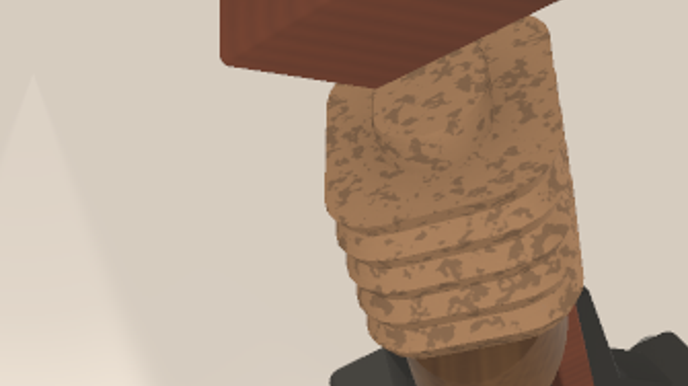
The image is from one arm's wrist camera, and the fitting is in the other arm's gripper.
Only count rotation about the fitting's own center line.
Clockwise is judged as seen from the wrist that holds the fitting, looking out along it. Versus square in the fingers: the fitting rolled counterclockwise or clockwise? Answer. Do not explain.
counterclockwise

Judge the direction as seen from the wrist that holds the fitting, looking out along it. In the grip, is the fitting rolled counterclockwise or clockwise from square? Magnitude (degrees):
counterclockwise, 23 degrees

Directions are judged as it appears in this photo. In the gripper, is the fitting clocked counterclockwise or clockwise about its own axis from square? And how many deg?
clockwise, 23 degrees
